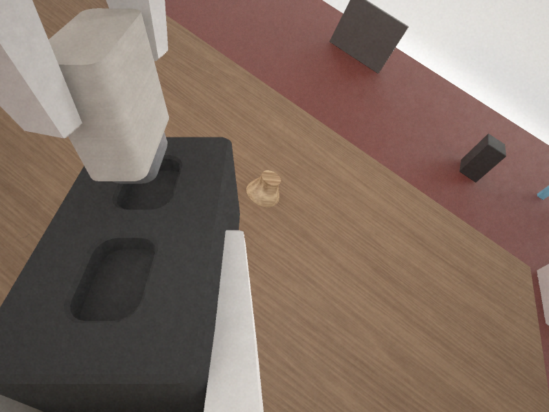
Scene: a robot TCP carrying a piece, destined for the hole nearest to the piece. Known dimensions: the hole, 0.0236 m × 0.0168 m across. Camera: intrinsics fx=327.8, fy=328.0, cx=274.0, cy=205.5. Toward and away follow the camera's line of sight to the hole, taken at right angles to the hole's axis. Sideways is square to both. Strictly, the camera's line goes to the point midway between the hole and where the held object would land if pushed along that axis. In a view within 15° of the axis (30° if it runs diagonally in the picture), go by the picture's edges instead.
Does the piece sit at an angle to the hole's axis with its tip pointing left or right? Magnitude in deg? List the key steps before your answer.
Tip at (140, 160)
30 mm back along its center line: (102, 61)
If it were straight, that would be at (101, 61)
The difference has a component of 0.9 px right
At about 4.6 px/mm, that's 0.9 / 4.6 = 0.2 mm
Its tail end leans asin(0.2 / 30) = 0° that way
Answer: 0°
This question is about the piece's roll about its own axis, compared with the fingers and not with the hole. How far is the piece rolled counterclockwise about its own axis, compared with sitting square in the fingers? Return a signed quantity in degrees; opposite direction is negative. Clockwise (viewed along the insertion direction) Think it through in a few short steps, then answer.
Across its tip, its midline runs from (118, 160) to (162, 161)
Square in the fingers, that would run from (120, 157) to (159, 164)
So it's rolled about 15° counterclockwise
Answer: 15
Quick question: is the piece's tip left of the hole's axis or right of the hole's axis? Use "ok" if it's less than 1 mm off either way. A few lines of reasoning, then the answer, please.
Tip at (140, 160), hole at (149, 180)
Gap along the axis ≈ 8.7 mm
Pushed straight in, it lands at (148, 181)
Its miss has a component of 1.3 px left
Scale that way ≈ 3.29 px/mm
Offset = 1.3 / 3.29 = 0.4 mm
Answer: ok
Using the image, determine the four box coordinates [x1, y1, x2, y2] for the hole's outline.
[115, 156, 179, 207]
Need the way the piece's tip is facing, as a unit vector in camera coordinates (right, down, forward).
[-0.01, 0.67, 0.74]
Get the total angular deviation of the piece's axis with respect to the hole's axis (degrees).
0°
